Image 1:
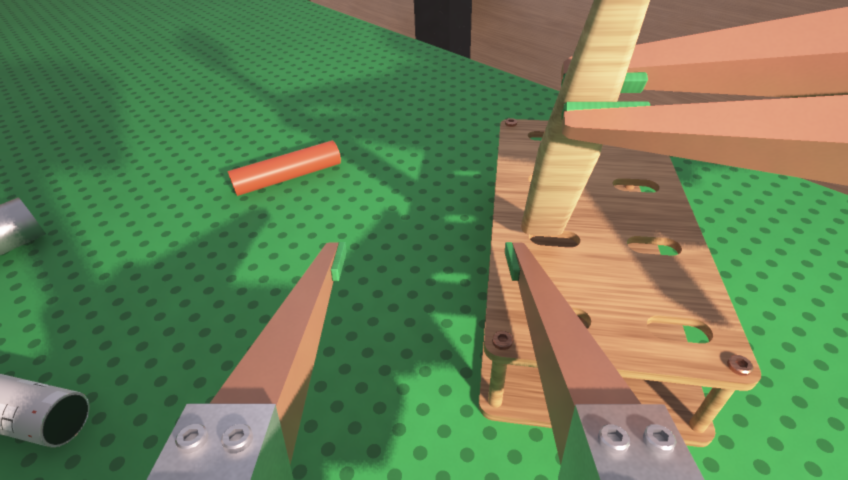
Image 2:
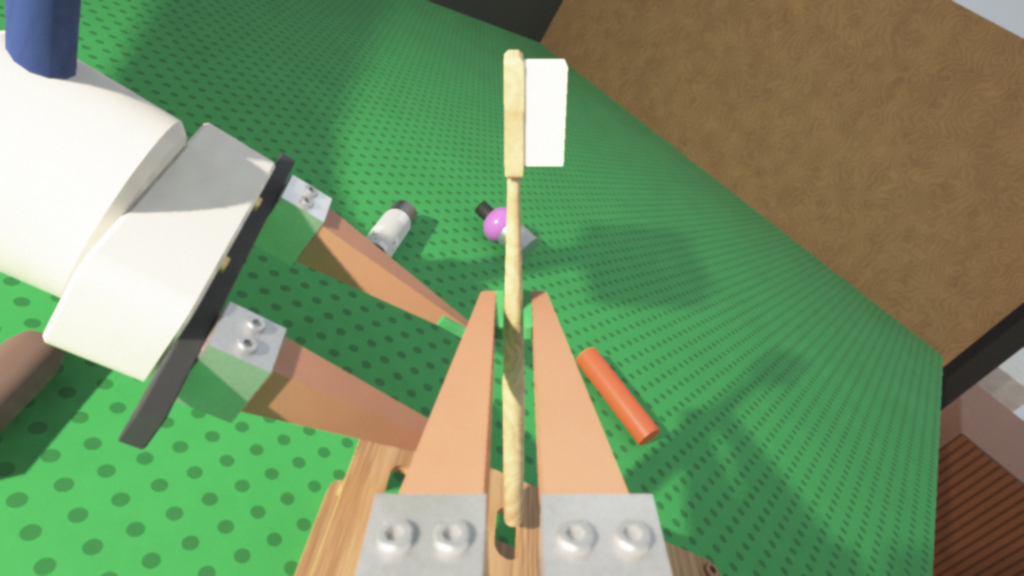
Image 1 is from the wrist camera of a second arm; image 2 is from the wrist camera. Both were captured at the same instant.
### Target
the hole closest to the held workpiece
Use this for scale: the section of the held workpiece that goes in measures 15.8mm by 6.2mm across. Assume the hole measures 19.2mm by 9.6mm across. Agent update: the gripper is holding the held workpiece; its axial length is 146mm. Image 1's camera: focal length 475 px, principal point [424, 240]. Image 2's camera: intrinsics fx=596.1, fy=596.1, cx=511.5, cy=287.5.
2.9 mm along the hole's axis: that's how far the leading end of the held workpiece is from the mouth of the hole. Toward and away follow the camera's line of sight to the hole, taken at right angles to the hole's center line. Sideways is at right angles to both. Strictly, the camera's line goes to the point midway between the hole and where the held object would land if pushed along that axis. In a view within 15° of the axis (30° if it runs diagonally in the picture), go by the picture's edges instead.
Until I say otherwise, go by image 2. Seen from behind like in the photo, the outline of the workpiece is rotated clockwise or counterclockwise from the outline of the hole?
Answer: counterclockwise
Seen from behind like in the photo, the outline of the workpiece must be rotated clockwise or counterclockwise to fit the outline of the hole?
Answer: clockwise
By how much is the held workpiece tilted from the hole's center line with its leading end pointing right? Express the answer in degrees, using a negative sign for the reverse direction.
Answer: 25
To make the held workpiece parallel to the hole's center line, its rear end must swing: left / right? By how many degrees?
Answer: Right, 25°
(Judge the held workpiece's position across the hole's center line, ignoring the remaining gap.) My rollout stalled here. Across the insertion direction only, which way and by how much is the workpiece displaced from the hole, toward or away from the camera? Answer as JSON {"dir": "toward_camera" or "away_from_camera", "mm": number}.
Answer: {"dir": "away_from_camera", "mm": 4.7}
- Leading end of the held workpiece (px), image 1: [541, 230]
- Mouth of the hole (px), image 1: [554, 238]
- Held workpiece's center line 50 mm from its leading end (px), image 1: [562, 169]
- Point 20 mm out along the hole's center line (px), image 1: [562, 195]
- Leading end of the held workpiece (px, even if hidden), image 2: [513, 514]
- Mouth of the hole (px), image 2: [508, 532]
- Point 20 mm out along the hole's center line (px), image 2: [538, 498]
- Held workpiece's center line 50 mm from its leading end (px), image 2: [513, 401]
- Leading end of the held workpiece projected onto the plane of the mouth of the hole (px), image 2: [509, 519]
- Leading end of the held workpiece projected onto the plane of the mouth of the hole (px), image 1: [540, 236]
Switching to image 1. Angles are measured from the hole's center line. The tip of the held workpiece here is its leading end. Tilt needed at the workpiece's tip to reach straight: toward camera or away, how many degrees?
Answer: Toward, 29°
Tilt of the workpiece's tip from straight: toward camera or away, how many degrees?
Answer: Away, 29°
